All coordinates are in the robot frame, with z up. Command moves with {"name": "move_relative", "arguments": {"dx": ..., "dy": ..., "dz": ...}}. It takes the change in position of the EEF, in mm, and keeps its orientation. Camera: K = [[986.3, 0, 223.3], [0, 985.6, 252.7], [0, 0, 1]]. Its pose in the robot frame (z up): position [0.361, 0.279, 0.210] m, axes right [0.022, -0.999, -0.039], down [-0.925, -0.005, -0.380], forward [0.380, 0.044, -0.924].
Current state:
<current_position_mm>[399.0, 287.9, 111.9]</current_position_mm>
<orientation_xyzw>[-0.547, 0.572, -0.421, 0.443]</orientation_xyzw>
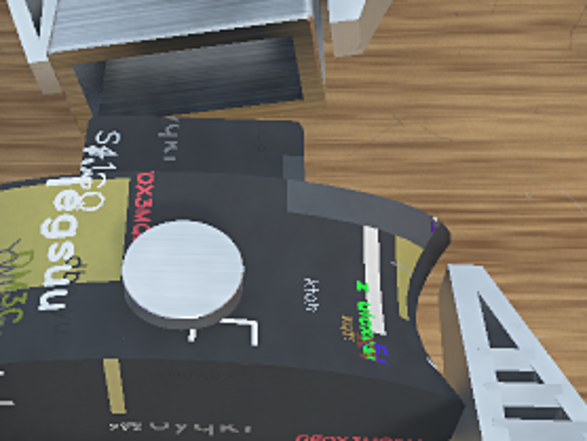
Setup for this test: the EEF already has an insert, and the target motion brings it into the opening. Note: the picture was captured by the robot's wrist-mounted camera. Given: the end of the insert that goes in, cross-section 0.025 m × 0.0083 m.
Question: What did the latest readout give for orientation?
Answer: [-0.547, 0.572, -0.421, 0.443]

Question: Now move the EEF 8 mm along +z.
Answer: {"name": "move_relative", "arguments": {"dx": 0.0, "dy": 0.0, "dz": 8.0}}
